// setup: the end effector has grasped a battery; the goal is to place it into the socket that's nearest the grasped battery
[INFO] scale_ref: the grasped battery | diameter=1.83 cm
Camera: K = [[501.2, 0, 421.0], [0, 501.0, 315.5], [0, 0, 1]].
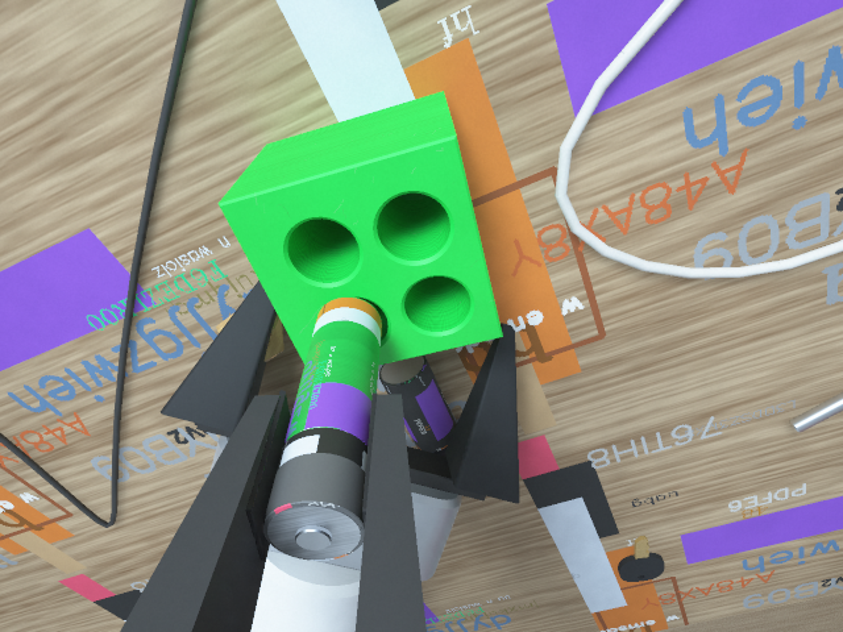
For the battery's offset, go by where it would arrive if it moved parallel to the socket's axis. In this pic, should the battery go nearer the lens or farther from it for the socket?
Farther
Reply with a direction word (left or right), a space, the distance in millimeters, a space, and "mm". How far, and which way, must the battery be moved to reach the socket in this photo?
right 2 mm
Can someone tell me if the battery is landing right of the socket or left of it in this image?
It's landing left of it.
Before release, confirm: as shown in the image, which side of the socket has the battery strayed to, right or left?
Left
